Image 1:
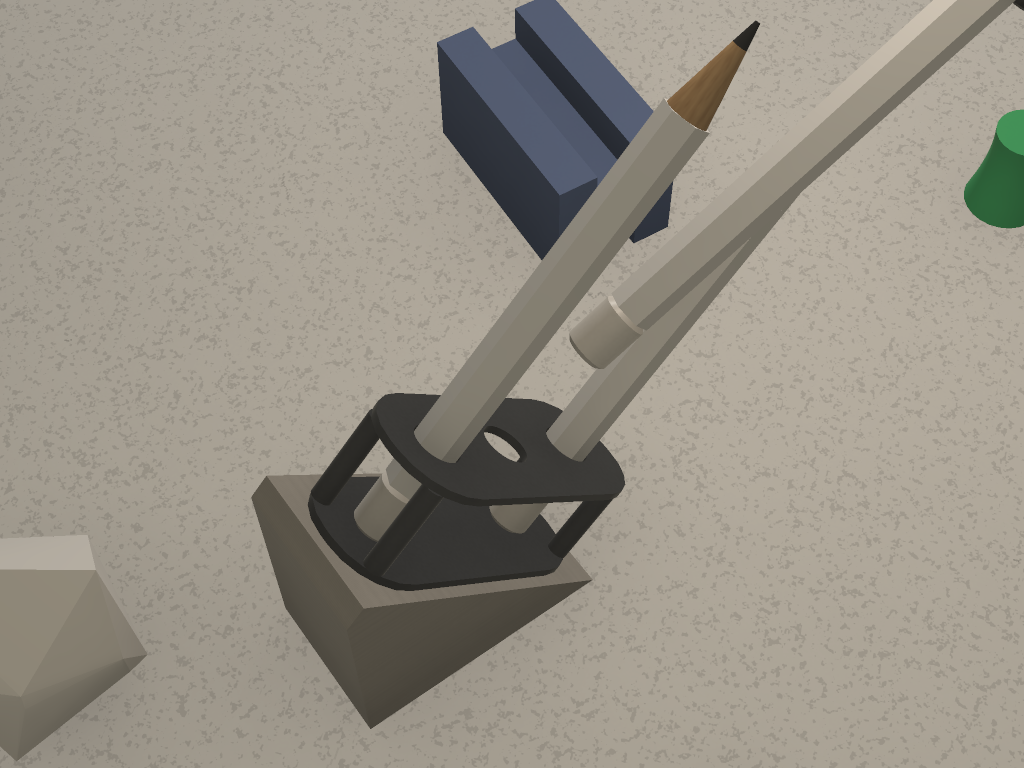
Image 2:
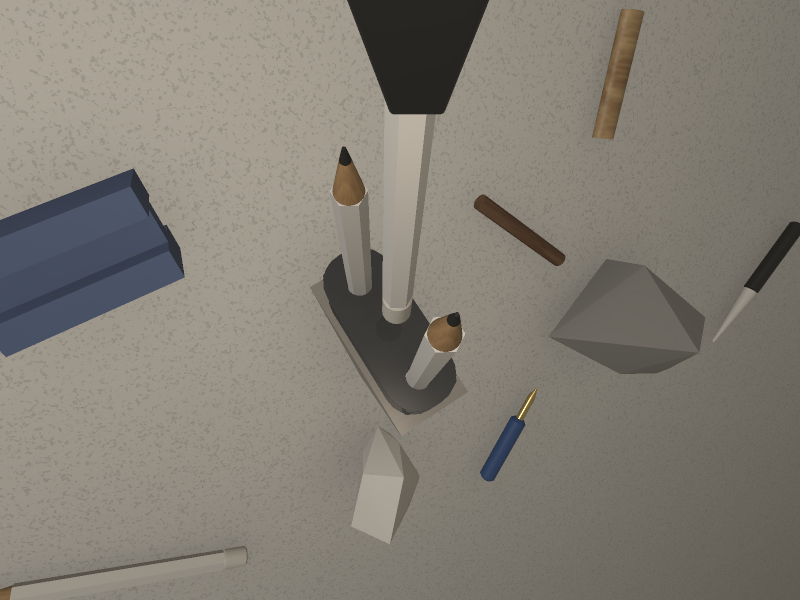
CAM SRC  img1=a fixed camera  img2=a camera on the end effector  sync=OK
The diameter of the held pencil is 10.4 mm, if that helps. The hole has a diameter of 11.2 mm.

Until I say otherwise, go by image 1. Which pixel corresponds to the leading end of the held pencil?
(583, 352)

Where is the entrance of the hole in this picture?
(505, 444)

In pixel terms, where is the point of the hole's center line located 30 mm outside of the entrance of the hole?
(588, 338)

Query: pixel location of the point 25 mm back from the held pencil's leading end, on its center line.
(673, 271)

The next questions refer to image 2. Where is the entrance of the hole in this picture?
(388, 328)

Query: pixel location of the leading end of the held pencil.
(396, 312)

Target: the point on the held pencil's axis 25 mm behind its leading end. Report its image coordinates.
(398, 278)

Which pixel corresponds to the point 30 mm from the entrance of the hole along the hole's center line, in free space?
(390, 310)

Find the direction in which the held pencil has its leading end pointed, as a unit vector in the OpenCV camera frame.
[-0.04, 0.45, 0.89]

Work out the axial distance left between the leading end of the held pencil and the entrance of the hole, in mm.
28

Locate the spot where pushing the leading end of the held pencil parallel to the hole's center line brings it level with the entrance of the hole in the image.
(394, 328)

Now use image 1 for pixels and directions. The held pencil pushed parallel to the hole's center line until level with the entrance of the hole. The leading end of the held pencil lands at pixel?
(507, 450)

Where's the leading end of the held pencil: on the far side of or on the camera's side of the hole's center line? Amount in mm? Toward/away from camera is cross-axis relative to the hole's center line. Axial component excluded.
2 mm to the camera's side

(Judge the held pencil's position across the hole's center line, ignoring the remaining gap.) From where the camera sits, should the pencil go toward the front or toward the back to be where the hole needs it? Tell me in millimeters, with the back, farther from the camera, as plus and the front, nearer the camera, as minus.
+2 mm

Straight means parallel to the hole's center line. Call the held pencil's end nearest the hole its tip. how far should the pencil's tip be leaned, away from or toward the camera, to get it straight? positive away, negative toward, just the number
+6°

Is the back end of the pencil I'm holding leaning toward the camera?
No.

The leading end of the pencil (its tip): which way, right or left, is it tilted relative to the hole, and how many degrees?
Left, 10°

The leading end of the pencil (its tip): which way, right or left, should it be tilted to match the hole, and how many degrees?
Right, 10°

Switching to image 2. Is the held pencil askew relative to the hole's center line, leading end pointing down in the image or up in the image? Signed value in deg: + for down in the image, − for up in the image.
11

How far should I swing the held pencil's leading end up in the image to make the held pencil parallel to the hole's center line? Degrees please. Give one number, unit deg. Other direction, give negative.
11
